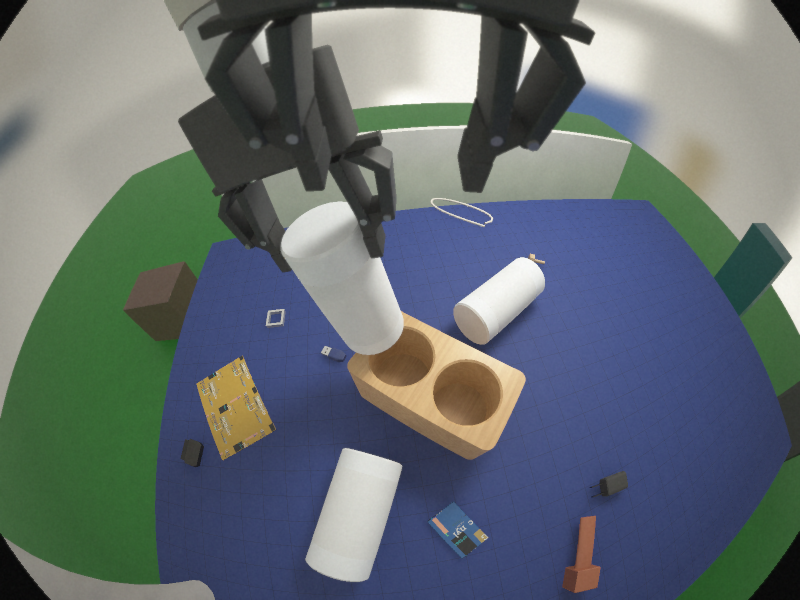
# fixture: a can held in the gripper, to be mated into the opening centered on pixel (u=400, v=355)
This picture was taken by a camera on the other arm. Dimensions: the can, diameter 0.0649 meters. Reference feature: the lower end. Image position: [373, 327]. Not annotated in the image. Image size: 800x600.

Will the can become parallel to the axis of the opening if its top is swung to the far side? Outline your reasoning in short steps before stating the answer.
Lower end at [373, 327]
50 mm back along its center line: [357, 298]
If it were straight, that would be at [367, 298]
The difference has a component of 1.6 px to the far side
At about 0.88 px/mm, that's 1.6 / 0.88 = 1.8 mm
Its top leans asin(1.8 / 50) = 2° that way, so its lower end points to the near side
Final answer: No

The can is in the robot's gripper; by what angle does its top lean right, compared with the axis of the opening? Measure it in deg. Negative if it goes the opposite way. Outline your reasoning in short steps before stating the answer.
Lower end at [373, 327]
50 mm back along its center line: [357, 298]
If it were straight, that would be at [367, 298]
The difference has a component of 10.0 px left
At about 1.11 px/mm, that's 10.0 / 1.11 = 9.0 mm
Its top leans asin(9.0 / 50) = 10° that way, so its lower end points right
Final answer: -10

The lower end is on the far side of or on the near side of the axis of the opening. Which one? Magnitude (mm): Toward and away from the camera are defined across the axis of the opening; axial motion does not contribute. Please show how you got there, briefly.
Lower end at [373, 327], opening at [400, 355]
Gap along the axis ≈ 12.5 mm
Pushed straight in, it lands at [374, 333]
Its miss has a component of 25.2 px to the far side
Scale that way ≈ 0.84 px/mm
Offset = 25.2 / 0.84 = 30.0 mm
Final answer: 30.0 mm to the far side

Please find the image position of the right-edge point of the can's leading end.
[401, 320]

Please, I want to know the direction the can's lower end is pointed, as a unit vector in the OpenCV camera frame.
[0.22, 0.63, 0.74]

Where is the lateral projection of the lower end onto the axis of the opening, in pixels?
[400, 349]
